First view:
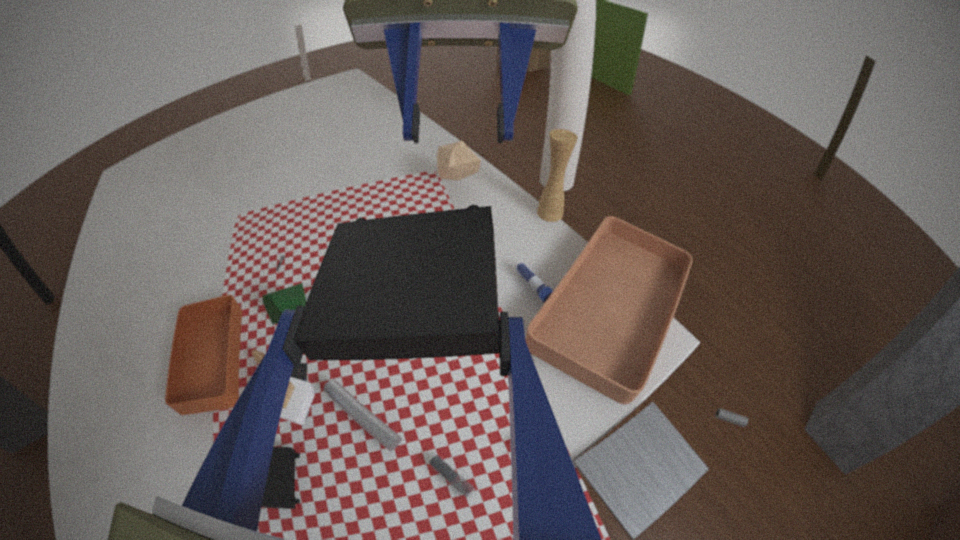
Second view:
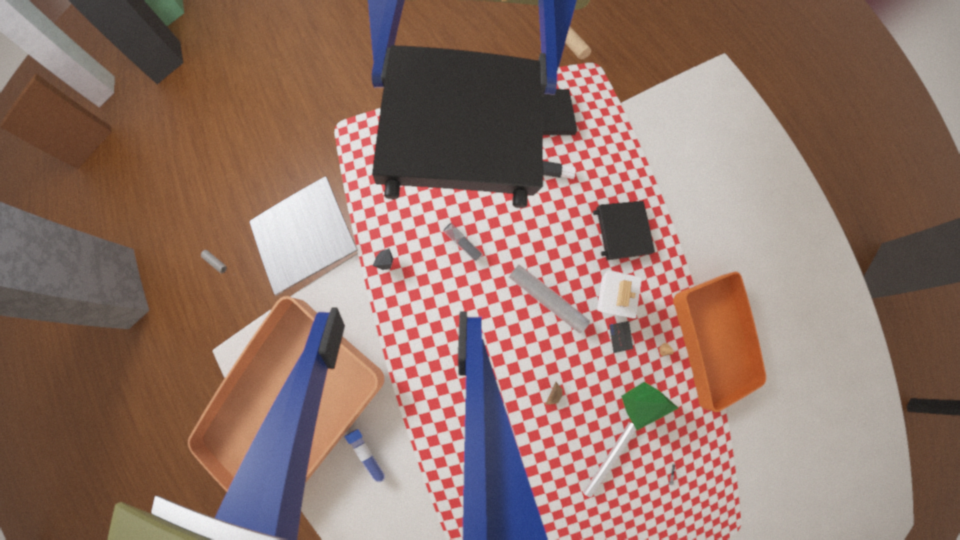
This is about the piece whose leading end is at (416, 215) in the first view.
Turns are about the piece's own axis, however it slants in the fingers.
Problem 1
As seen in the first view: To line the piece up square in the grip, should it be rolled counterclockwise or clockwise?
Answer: clockwise
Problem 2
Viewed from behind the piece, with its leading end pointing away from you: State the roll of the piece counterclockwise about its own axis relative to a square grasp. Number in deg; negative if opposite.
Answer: 7.4
